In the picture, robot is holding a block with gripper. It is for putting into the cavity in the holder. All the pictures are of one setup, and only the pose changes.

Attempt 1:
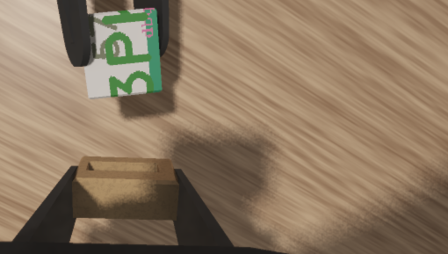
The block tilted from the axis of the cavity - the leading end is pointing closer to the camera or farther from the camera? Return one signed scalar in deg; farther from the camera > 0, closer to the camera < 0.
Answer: -1

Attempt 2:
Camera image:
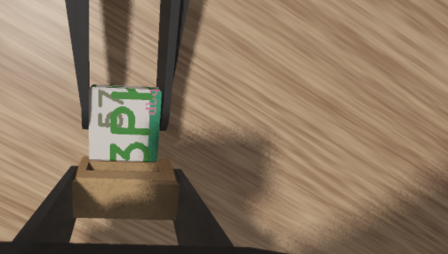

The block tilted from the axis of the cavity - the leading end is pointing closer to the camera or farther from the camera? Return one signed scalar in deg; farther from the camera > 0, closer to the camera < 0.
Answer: 0

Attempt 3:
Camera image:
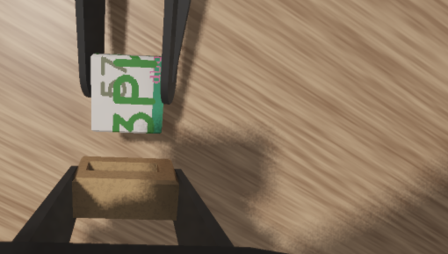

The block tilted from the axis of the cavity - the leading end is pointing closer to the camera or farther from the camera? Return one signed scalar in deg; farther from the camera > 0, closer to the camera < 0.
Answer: 0

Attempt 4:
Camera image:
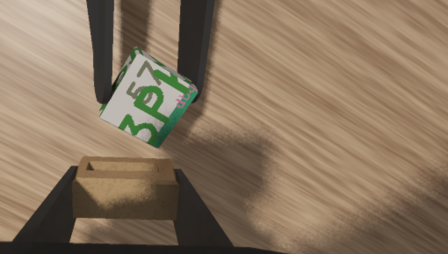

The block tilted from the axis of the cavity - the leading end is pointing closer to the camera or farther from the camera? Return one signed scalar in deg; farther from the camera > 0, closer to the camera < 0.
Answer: 10

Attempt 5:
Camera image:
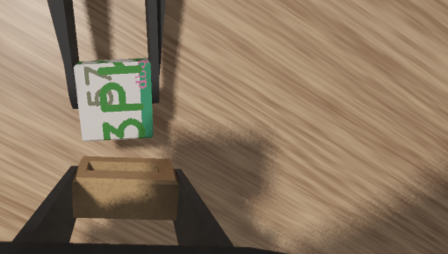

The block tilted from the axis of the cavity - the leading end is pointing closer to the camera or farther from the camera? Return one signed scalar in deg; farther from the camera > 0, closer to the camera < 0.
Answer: 4

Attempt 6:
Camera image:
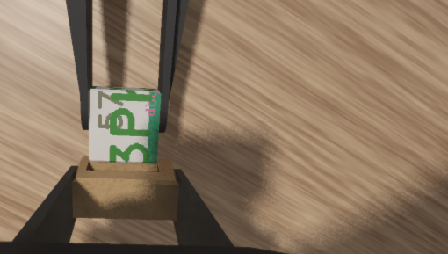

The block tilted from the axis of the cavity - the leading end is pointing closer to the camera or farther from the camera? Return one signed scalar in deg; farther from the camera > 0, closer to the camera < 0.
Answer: 0

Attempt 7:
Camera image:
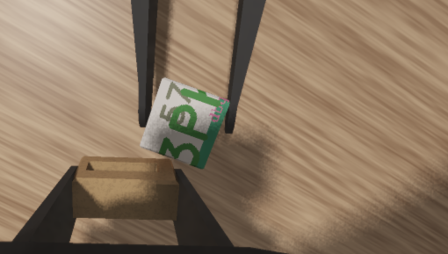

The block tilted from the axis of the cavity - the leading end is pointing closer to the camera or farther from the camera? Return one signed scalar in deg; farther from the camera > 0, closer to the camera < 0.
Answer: -4
